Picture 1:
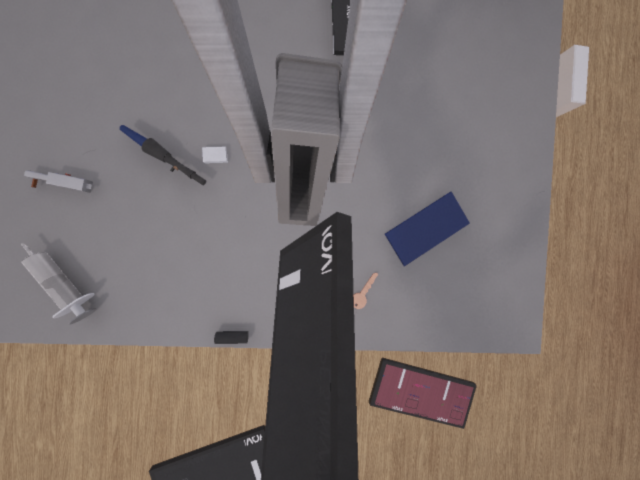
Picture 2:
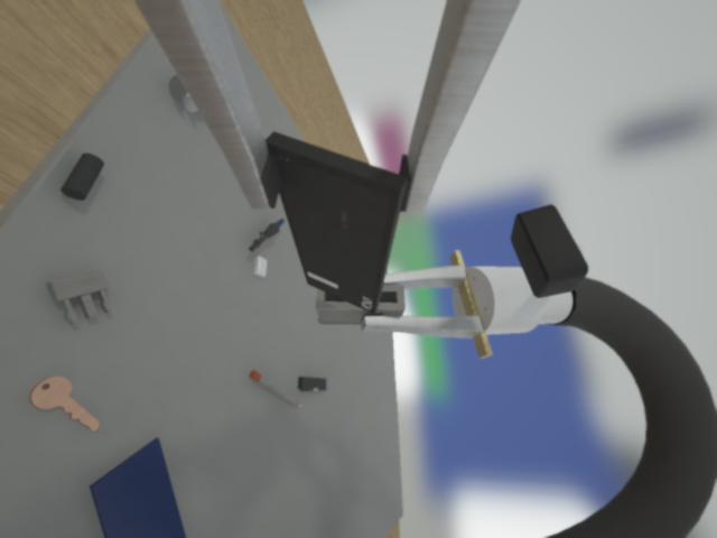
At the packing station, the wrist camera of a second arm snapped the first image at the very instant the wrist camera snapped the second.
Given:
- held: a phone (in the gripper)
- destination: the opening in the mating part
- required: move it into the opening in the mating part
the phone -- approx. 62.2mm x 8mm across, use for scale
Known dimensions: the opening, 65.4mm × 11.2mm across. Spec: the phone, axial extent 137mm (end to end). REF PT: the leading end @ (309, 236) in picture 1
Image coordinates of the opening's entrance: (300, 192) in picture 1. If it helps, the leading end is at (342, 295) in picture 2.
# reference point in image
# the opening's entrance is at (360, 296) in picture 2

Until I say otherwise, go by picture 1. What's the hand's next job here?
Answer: Roll the phone 25° counterclockwise, as seen from its tail end. Move the phone 6 mm left and 16 mm toward the camera. Then slide it straight in.
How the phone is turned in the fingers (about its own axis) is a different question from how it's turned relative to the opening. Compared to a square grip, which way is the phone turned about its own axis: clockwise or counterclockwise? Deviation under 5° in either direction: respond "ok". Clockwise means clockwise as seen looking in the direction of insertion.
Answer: clockwise
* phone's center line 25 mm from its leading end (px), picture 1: (307, 282)
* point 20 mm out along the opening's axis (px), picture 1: (298, 228)
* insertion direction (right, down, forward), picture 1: [0.02, -0.93, 0.37]
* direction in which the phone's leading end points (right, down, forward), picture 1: [0.02, -0.93, 0.37]
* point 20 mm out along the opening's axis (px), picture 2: (361, 286)
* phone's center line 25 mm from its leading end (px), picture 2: (341, 281)
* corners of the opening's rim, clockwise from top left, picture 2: (324, 290), (397, 291), (397, 303), (323, 301)
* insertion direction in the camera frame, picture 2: [-0.02, 0.49, 0.87]
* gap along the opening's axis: 17 mm
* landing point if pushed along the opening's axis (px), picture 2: (342, 302)
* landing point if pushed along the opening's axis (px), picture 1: (310, 208)
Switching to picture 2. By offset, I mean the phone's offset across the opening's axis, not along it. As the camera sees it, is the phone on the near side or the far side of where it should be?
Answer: the near side
